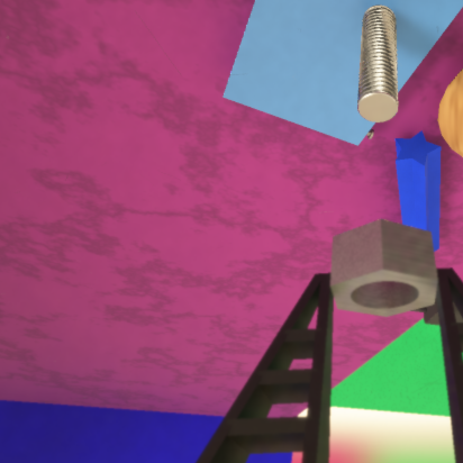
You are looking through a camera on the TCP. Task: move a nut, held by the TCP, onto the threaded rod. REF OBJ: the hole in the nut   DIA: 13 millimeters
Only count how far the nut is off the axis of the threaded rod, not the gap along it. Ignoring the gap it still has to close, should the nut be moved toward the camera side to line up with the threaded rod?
No
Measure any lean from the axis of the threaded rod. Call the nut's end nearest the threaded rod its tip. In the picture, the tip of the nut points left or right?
left
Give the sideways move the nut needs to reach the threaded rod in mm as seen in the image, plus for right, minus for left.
-1.6 mm
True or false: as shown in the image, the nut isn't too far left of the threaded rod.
True
